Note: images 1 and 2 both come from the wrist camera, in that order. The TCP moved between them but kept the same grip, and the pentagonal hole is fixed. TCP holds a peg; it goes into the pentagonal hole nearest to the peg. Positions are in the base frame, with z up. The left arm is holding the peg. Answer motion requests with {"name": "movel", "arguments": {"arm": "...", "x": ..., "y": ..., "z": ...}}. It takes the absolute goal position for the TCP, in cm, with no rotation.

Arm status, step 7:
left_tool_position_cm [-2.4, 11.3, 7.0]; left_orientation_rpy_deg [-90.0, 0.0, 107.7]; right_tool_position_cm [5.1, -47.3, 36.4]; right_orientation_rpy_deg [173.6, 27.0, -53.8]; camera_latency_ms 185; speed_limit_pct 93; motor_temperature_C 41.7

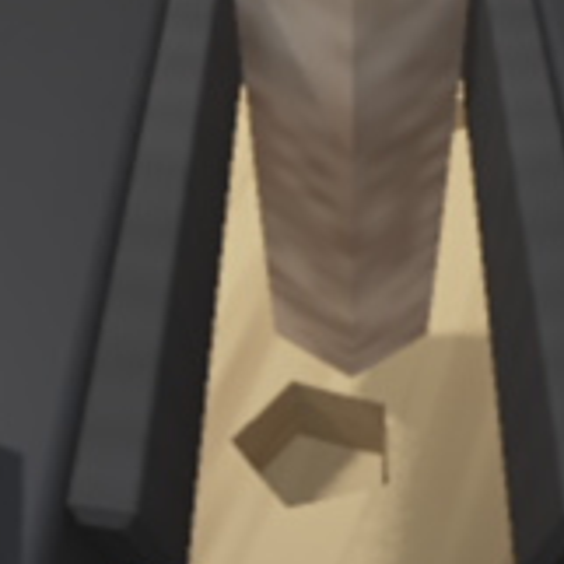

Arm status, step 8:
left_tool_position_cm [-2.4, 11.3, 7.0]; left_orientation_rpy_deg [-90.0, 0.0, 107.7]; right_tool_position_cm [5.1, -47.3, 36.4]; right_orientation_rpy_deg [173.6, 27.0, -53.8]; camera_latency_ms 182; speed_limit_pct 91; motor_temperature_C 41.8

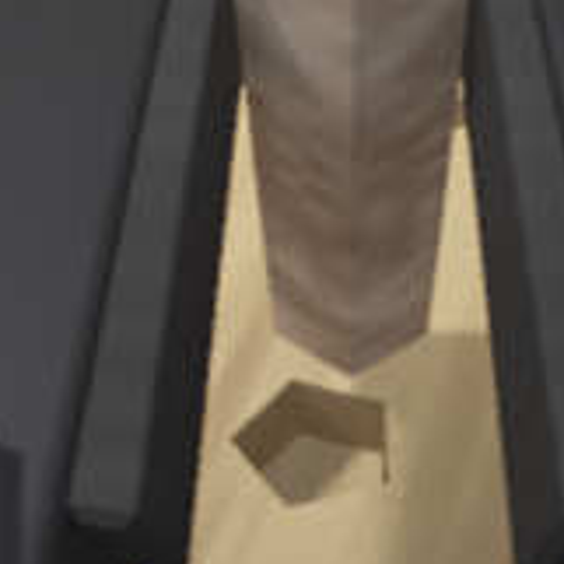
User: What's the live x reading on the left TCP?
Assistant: -2.4
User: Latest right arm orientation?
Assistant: [173.6, 27.0, -53.8]
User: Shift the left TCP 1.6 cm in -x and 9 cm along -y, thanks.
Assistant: {"name": "movel", "arguments": {"arm": "left", "x": -4.0, "y": 2.3, "z": 7.0}}
